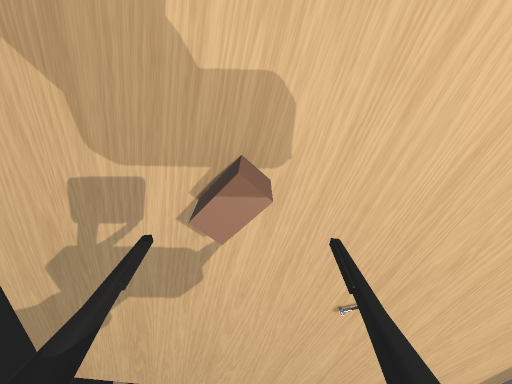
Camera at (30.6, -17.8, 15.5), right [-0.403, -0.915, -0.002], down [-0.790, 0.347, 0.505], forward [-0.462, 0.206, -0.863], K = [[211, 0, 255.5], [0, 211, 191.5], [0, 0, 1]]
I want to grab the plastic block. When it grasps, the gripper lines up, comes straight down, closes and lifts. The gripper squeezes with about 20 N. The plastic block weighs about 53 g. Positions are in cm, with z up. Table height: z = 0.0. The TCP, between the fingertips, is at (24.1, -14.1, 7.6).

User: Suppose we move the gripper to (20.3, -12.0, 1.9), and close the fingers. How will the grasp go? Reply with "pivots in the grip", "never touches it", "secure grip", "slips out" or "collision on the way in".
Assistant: slips out

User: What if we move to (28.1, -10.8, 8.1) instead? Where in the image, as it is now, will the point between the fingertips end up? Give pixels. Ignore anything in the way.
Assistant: (131, 206)

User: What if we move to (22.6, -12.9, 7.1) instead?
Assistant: (233, 257)

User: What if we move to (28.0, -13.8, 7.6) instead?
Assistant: (194, 178)
